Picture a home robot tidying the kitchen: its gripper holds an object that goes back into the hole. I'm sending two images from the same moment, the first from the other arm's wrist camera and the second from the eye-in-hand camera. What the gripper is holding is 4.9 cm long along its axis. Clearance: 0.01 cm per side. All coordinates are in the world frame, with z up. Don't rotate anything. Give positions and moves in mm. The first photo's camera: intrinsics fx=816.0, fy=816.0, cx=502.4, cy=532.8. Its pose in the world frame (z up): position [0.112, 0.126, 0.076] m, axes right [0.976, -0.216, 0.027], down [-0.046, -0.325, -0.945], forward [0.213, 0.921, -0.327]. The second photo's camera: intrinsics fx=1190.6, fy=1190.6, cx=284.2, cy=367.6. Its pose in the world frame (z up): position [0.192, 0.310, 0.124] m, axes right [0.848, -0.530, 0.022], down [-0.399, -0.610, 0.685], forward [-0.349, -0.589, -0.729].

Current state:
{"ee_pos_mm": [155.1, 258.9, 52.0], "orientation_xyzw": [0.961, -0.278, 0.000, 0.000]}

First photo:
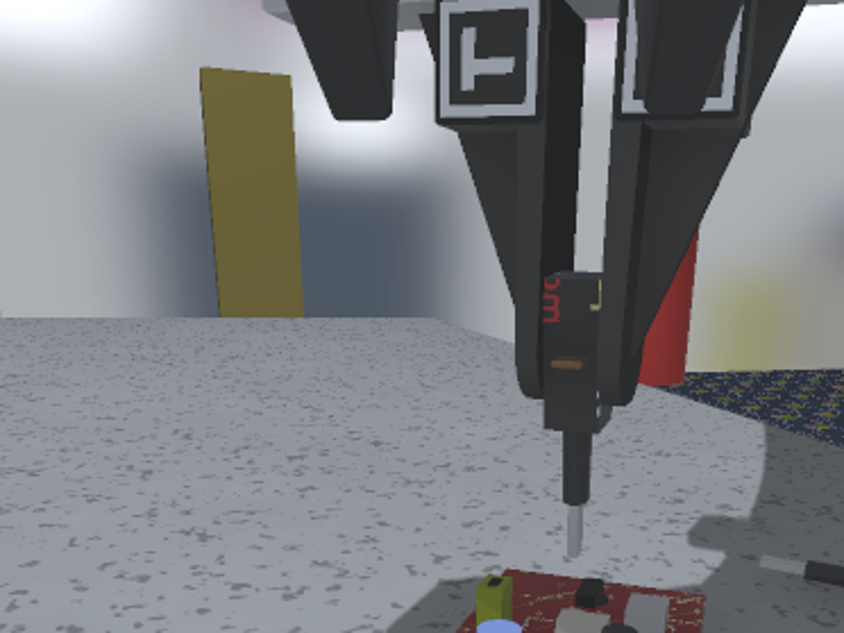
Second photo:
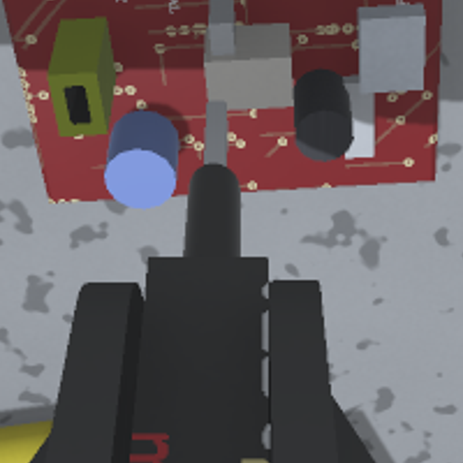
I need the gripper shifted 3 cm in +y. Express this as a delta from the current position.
[0.0, 30.0, 0.0]
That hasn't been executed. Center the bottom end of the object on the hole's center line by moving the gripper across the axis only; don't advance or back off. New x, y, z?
[141.4, 264.3, 52.0]
